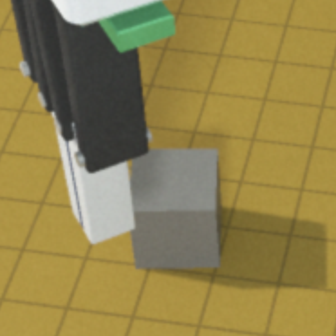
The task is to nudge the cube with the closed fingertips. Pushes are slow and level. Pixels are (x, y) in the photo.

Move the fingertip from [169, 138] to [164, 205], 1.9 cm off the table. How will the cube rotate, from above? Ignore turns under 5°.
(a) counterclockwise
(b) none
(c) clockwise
a
